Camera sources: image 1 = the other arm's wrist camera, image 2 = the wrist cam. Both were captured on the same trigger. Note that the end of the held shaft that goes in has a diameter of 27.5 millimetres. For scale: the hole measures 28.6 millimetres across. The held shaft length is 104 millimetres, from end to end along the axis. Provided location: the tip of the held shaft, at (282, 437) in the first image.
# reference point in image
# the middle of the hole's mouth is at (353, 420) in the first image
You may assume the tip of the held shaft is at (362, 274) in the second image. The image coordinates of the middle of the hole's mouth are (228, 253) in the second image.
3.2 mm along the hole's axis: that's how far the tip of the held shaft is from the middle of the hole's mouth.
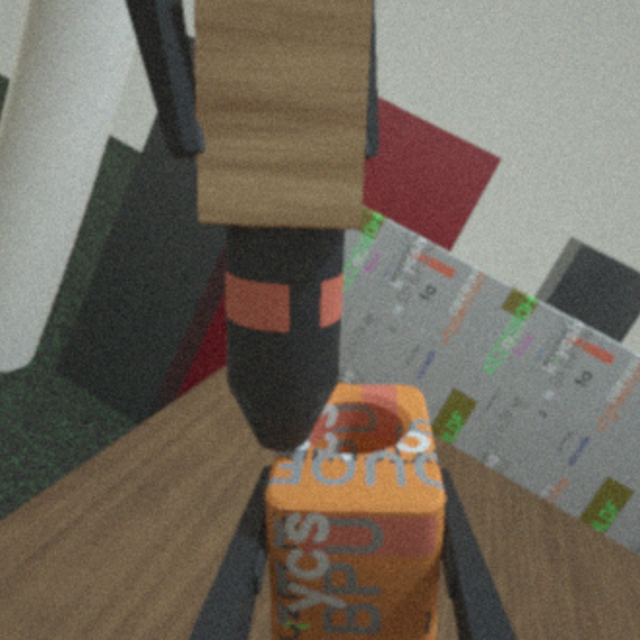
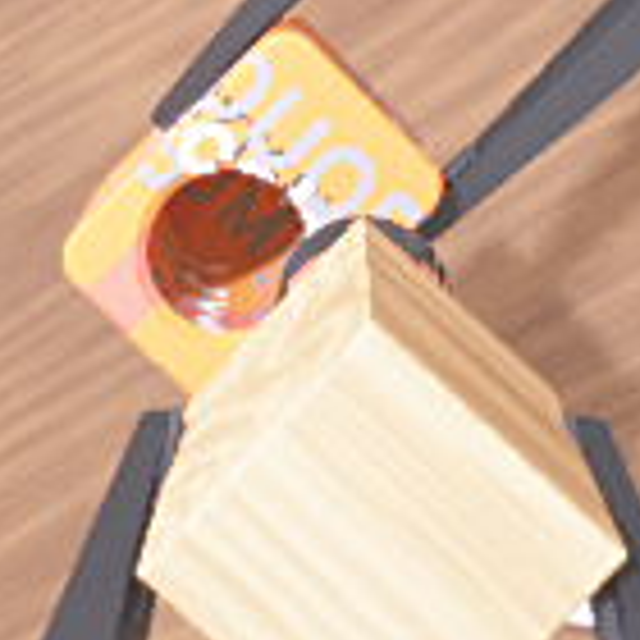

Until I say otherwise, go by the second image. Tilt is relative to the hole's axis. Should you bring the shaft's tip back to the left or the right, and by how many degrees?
The left, 3°

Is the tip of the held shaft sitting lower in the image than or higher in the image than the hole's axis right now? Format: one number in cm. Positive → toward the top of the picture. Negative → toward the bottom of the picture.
-0.28

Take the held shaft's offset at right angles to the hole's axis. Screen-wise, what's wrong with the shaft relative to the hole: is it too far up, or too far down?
It's too far down on the screen.
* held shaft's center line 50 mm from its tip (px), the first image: (285, 246)
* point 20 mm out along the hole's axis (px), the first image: (354, 355)
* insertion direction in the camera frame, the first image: [-0.01, 0.96, 0.29]
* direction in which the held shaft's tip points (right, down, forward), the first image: [-0.05, 0.97, 0.25]
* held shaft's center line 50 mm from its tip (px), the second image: (368, 373)
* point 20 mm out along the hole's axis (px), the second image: (224, 286)
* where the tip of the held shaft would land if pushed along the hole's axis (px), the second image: (360, 268)
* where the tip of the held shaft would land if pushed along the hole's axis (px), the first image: (282, 448)

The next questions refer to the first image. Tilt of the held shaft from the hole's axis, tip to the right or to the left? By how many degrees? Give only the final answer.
left, 2°
